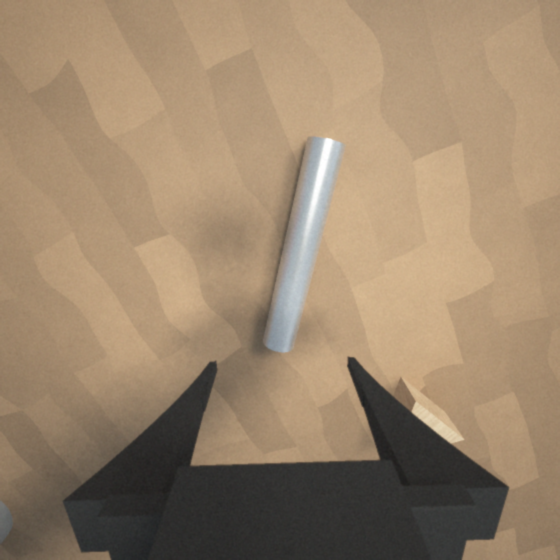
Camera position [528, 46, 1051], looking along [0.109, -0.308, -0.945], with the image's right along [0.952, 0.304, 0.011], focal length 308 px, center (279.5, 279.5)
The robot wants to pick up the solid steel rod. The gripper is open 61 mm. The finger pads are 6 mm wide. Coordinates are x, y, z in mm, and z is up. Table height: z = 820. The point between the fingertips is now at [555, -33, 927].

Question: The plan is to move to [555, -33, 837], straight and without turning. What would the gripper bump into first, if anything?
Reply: Nothing
